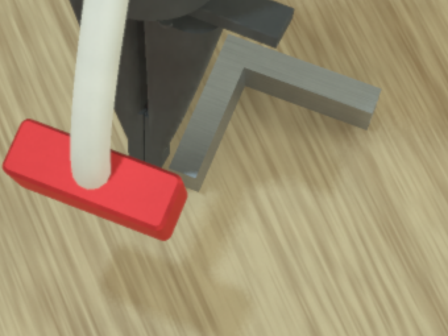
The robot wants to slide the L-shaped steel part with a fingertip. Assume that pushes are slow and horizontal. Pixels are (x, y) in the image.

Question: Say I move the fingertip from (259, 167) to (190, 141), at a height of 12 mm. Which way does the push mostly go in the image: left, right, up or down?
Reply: left

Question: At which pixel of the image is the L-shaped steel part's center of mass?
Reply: (259, 101)

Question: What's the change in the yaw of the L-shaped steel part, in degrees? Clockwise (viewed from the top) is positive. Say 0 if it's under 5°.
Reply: 21
